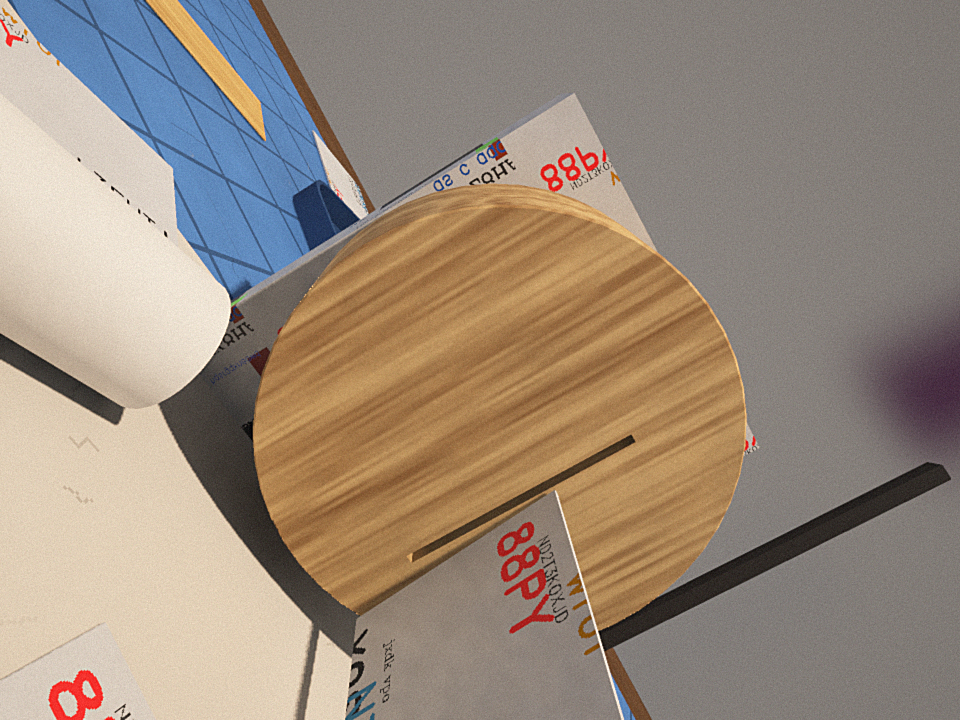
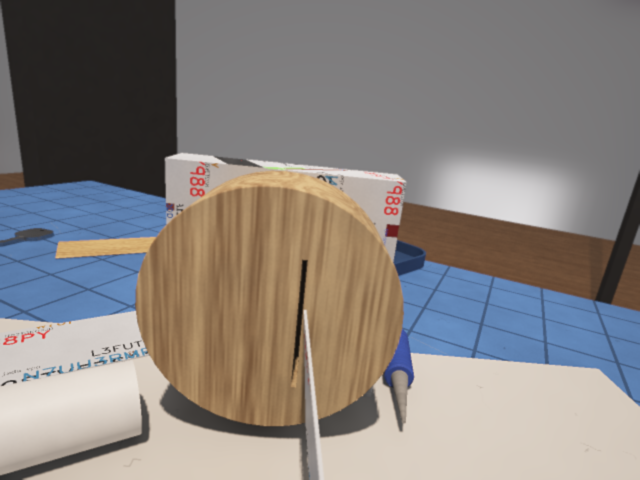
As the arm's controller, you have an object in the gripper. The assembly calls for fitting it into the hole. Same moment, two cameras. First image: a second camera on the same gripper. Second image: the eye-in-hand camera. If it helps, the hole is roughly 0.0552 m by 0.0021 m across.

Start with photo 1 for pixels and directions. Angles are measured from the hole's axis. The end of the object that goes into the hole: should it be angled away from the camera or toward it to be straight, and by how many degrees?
Away from the camera, 4°
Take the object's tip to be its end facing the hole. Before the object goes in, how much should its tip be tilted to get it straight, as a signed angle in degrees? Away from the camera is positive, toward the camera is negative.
+4°
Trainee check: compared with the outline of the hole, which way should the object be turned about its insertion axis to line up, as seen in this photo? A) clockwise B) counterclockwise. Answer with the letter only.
A
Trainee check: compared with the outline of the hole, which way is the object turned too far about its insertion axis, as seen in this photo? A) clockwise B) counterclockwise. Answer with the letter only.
B
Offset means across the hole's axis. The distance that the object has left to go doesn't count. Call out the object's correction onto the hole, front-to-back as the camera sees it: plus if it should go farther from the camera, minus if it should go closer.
-12.6 mm
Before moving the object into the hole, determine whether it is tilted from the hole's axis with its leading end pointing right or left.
left
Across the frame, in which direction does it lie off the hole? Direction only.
left
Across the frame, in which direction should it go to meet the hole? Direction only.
right
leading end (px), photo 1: [453, 557]
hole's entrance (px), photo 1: [518, 500]
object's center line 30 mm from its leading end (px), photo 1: [460, 664]
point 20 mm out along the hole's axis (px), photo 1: [527, 555]
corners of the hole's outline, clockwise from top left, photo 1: [407, 555], [630, 434], [634, 442], [412, 562]
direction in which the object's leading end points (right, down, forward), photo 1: [-0.07, -0.40, 0.91]
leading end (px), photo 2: [305, 370]
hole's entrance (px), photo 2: [298, 327]
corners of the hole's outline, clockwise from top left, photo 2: [302, 260], [307, 260], [295, 386], [290, 386]
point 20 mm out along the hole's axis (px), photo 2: [295, 356]
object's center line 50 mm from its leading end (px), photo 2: [314, 478]
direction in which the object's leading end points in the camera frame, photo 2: [-0.08, -0.33, 0.94]
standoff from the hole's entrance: 0.5 mm
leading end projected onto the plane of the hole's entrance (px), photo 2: [305, 369]
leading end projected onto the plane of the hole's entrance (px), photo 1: [453, 555]
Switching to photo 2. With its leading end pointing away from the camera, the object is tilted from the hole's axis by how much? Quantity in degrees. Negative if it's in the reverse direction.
0
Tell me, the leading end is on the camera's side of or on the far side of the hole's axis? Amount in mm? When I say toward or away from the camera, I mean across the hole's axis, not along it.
far side, 18.9 mm
